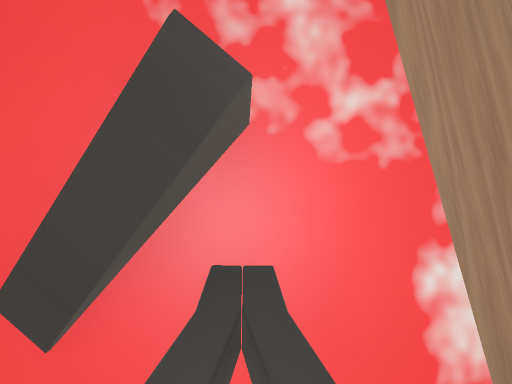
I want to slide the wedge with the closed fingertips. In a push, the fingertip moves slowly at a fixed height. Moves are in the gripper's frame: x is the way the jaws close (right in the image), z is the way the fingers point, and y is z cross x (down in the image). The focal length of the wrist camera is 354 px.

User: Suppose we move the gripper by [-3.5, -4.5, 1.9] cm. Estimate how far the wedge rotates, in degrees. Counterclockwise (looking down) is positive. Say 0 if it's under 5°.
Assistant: 16

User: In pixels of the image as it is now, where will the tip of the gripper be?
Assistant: [132, 125]

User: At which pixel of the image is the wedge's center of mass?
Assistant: [143, 173]

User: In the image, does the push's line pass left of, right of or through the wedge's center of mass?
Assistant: Right of it
